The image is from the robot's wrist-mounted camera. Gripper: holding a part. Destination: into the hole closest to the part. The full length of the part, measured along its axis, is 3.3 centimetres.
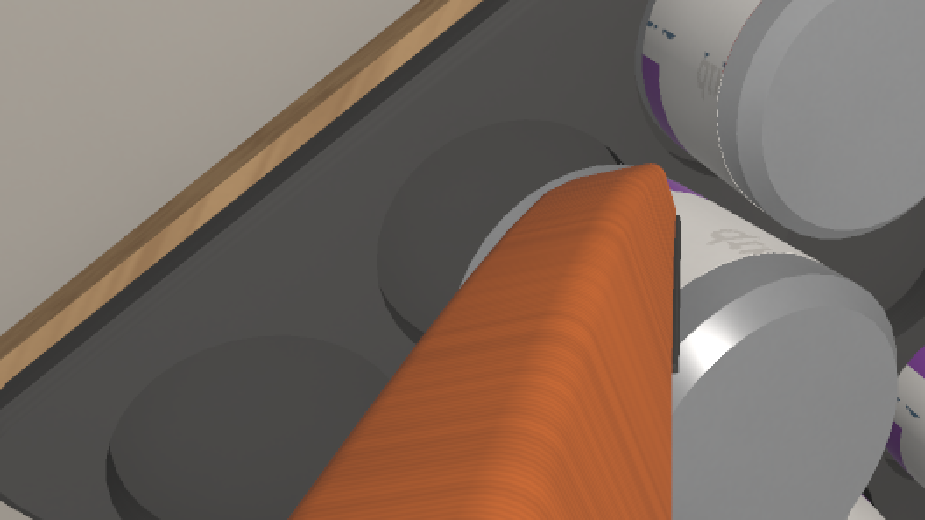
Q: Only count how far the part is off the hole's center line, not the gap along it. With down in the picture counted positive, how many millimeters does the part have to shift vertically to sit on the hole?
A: 4.0 mm

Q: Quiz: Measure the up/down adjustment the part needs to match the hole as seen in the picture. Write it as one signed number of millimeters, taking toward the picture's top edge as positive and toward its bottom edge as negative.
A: -4.0 mm

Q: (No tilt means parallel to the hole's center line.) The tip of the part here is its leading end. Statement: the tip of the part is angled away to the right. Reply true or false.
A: false

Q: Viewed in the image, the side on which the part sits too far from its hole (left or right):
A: Right

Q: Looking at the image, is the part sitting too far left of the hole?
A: No

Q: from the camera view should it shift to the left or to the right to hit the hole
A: to the left
